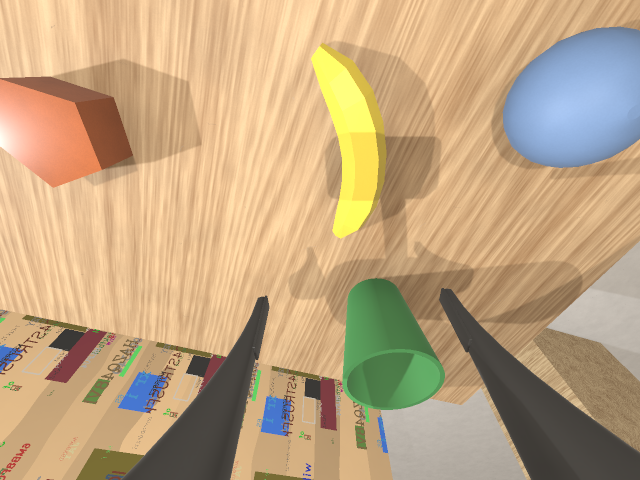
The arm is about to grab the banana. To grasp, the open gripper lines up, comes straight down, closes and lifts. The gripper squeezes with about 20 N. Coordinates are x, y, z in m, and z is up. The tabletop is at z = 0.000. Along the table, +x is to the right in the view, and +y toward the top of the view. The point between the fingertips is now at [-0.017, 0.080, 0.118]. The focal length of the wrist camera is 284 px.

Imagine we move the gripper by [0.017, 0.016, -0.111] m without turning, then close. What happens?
It's held firmly, and lifts cleanly.

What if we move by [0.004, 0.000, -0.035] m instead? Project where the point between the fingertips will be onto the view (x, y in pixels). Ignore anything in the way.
[354, 255]

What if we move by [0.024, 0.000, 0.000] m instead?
[404, 297]

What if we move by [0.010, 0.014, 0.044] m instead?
[403, 360]

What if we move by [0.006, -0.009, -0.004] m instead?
[364, 306]

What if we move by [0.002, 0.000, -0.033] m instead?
[350, 257]

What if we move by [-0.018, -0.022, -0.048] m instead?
[317, 271]

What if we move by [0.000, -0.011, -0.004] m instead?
[351, 308]
